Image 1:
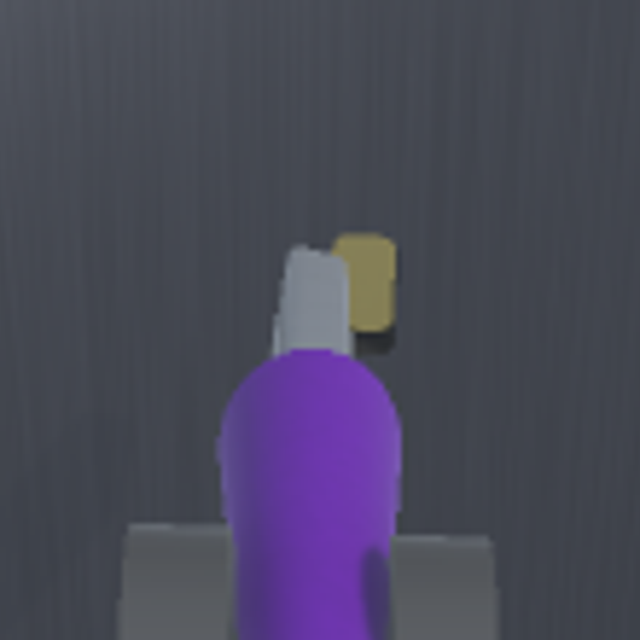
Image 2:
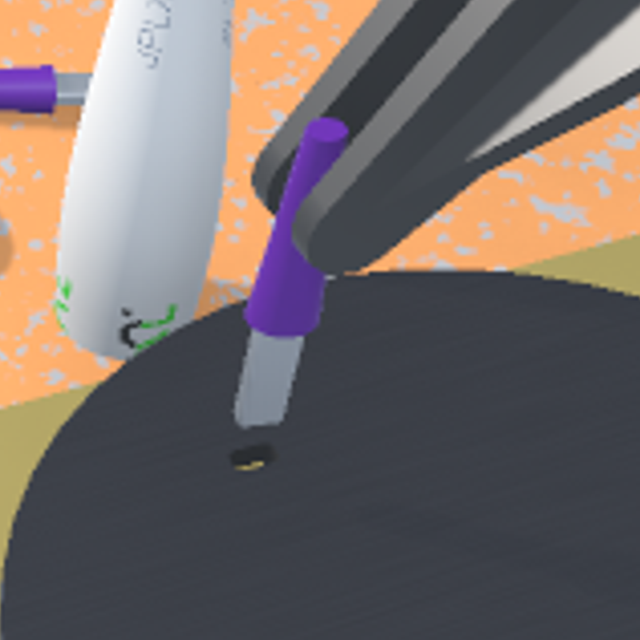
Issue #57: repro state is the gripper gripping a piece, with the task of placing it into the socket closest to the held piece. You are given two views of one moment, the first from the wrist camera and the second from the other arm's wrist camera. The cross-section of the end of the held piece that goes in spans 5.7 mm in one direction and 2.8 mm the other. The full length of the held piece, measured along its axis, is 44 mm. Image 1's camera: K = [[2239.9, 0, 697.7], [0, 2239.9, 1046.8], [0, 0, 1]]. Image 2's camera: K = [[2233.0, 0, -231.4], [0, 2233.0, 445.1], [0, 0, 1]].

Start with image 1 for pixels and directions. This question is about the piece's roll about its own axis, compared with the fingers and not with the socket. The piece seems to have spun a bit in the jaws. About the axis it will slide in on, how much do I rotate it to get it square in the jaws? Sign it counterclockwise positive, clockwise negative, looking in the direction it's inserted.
10°
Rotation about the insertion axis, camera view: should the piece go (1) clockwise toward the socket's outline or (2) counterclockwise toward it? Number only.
2
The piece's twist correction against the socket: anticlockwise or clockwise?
The twist correction is anticlockwise.
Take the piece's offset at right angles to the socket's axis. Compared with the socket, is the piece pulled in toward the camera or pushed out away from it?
Pulled in
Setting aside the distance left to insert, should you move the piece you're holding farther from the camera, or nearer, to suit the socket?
Farther
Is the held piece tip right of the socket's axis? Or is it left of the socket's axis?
left
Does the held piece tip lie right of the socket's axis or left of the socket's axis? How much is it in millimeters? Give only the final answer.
left, 2.7 mm
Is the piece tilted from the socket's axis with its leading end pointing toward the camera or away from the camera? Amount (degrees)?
0°
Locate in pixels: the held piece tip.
(308, 308)
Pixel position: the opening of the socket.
(364, 296)
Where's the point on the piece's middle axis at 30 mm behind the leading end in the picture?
(312, 594)
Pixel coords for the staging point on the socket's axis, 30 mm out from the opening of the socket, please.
(381, 544)
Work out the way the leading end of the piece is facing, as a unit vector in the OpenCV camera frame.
[-0.14, -0.61, 0.78]
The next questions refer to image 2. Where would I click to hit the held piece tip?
(258, 416)
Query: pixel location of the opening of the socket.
(253, 456)
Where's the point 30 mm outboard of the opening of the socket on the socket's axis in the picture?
(296, 279)
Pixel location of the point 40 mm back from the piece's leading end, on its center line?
(320, 157)
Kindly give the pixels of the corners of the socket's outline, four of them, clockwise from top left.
(225, 453), (269, 441), (282, 459), (238, 472)
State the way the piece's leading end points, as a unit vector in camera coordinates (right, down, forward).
[0.00, 0.68, 0.74]
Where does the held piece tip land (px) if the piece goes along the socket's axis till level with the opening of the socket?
(243, 479)
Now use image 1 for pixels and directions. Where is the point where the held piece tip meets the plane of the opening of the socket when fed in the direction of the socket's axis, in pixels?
(307, 232)
